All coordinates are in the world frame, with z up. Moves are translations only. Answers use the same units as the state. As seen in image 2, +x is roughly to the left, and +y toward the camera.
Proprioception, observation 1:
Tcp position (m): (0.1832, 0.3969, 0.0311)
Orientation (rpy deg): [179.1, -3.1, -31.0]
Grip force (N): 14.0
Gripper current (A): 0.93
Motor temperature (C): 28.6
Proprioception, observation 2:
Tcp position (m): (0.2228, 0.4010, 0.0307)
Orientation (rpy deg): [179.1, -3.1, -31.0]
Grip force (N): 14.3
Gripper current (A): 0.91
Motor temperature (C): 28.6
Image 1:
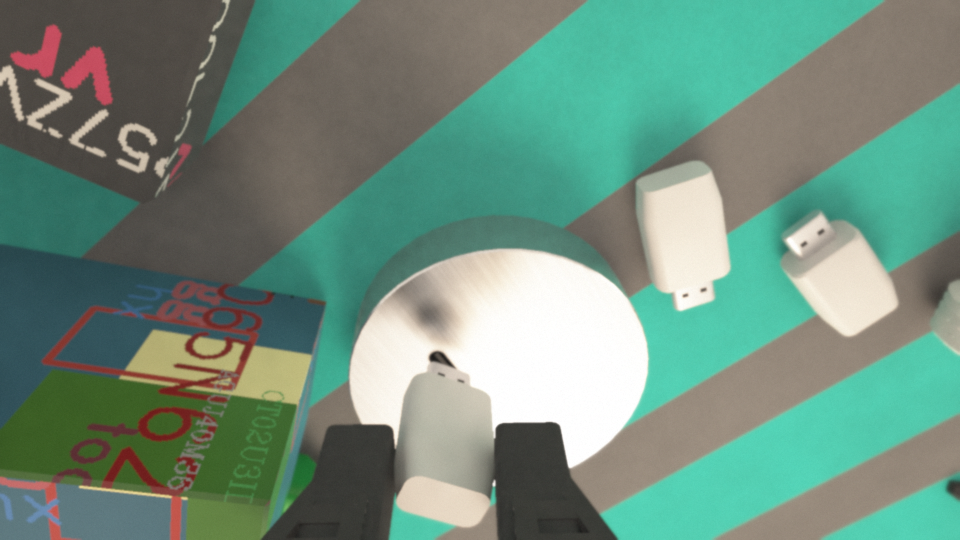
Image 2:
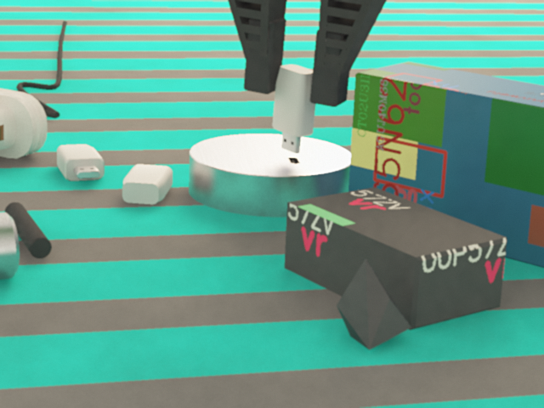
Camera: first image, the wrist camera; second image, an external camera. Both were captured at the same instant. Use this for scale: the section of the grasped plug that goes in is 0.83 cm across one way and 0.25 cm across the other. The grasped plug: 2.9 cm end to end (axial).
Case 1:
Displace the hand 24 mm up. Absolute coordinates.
(0.2228, 0.4010, 0.0547)
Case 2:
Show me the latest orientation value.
[179.1, -3.1, -31.0]
